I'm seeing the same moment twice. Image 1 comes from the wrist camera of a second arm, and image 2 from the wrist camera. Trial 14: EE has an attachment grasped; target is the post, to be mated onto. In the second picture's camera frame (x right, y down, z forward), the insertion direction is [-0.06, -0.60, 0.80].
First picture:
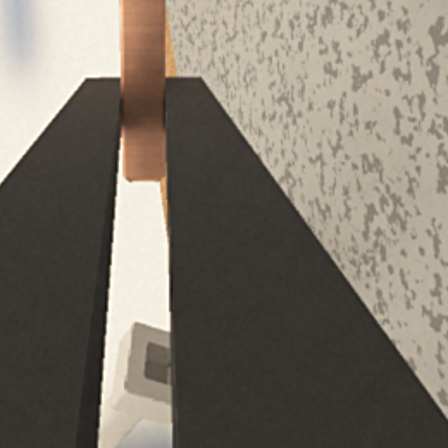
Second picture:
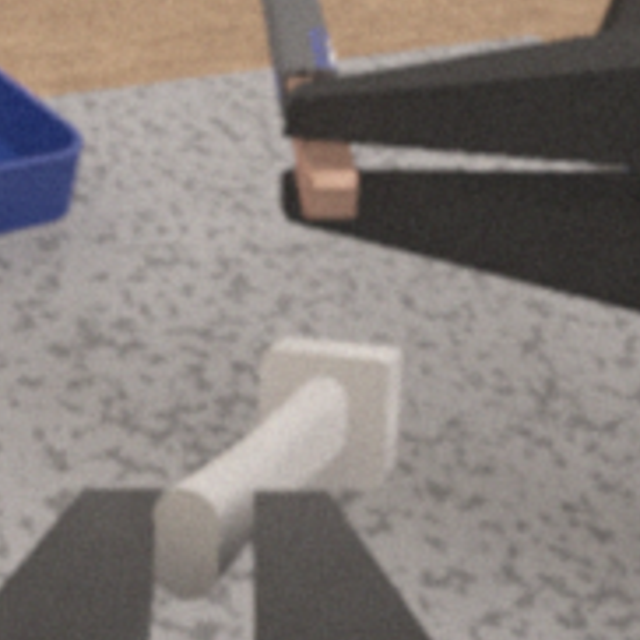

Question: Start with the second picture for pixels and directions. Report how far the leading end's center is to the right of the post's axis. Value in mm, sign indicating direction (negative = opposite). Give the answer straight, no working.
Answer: -5.6
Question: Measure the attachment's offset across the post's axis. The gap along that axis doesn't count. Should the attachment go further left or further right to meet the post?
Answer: right
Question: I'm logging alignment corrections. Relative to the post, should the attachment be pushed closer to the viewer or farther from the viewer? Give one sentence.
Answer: It should be pushed closer to the viewer.
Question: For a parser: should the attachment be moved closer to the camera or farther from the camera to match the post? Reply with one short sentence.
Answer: It should be moved closer to the camera.
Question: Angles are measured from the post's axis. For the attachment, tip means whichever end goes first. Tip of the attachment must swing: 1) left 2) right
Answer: 1
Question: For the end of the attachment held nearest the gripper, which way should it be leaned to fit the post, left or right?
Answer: right
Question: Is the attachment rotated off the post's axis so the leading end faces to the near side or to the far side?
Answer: far side
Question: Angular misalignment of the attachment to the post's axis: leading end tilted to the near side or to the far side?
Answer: far side
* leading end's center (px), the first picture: [162, 364]
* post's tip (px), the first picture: [144, 176]
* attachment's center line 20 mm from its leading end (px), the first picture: [134, 398]
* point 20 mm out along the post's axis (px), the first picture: [144, 254]
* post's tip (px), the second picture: [332, 200]
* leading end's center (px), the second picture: [337, 403]
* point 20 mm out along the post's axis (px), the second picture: [344, 257]
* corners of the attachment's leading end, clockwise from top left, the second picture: [280, 336], [403, 348], [394, 471], [274, 456]
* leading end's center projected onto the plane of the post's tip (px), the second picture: [304, 221]
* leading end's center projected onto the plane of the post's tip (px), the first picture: [162, 166]
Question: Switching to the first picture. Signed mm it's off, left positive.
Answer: -4.2 mm
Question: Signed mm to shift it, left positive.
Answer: 4.2 mm
